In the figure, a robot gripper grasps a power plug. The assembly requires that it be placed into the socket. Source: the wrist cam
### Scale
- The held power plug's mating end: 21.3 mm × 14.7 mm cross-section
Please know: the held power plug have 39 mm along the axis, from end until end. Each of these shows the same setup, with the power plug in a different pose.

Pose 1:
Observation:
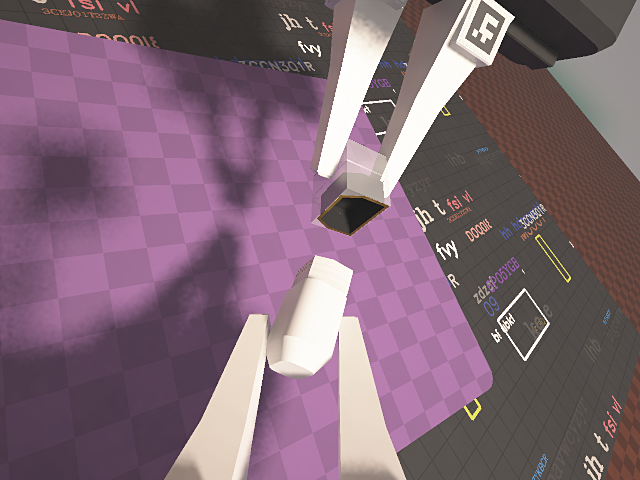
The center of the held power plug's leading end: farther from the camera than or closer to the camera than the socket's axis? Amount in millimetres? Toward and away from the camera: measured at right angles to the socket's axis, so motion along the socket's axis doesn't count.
farther, 15.4 mm
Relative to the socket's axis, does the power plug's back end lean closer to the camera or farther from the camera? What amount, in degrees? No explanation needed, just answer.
closer, 9°
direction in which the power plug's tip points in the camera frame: [0.26, -0.76, 0.59]
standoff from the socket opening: 15.9 mm

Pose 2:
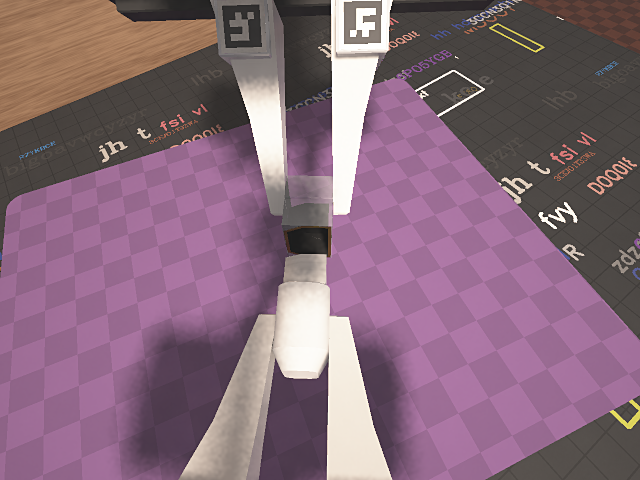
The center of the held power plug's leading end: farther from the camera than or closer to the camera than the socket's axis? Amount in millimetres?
0.0 mm
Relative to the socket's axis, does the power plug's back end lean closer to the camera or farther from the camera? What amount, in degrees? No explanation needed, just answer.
0°
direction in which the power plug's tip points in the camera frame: [0.03, -0.87, 0.49]
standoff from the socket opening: 10.4 mm

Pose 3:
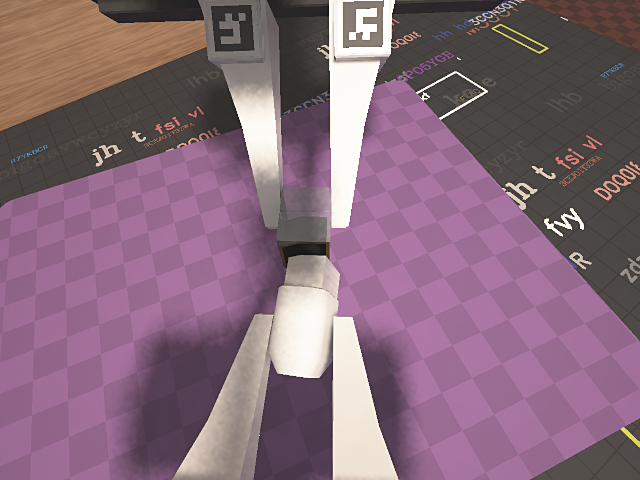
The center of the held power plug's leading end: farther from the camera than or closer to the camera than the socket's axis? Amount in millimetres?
farther, 0.6 mm
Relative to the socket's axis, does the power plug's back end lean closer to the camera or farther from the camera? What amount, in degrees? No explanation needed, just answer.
farther, 10°
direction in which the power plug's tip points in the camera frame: [0.13, -0.93, 0.34]
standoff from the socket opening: 2.1 mm

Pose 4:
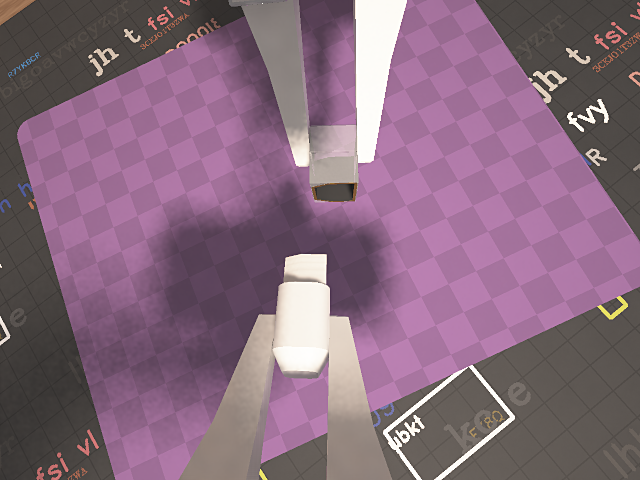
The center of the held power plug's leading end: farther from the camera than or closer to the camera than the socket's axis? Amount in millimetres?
closer, 6.6 mm
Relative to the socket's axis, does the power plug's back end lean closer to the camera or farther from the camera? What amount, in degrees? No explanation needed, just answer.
closer, 20°
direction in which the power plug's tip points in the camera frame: [0.03, -0.87, 0.49]
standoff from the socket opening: 30.9 mm

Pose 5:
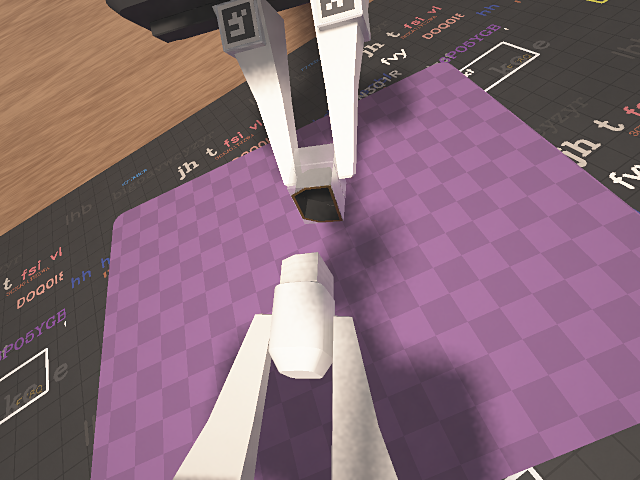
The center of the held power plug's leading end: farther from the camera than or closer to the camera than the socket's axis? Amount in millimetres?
closer, 1.7 mm
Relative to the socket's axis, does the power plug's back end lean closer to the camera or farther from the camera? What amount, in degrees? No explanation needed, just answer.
farther, 1°
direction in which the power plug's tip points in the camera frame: [0.03, -0.87, 0.49]
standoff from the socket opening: 30.2 mm

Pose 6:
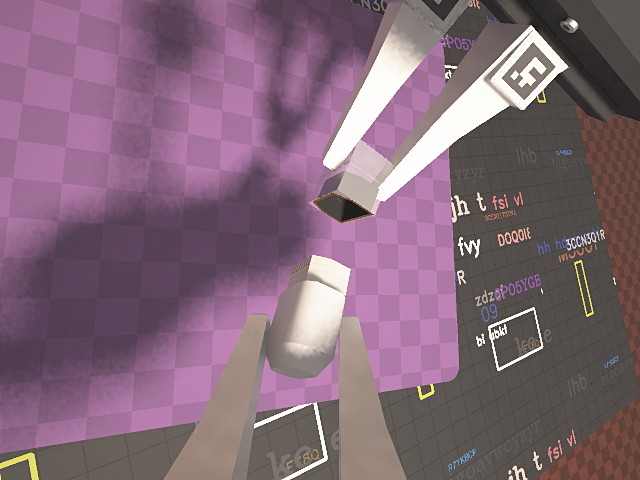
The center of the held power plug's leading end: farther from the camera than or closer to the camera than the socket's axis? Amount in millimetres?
closer, 0.6 mm
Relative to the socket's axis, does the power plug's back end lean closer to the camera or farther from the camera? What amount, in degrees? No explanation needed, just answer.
closer, 15°
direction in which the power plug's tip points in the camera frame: [0.21, -0.83, 0.52]
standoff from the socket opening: 26.4 mm
